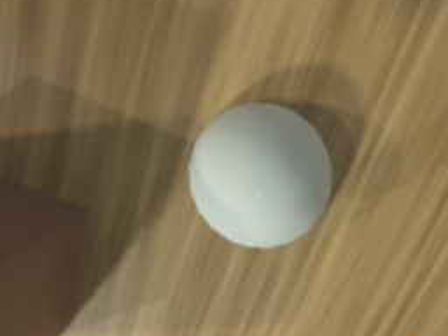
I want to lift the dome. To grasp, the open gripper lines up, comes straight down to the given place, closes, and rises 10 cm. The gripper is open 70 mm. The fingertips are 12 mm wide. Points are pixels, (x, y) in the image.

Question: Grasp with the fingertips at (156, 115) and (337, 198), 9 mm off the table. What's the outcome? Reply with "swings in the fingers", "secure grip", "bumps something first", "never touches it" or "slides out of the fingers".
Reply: secure grip
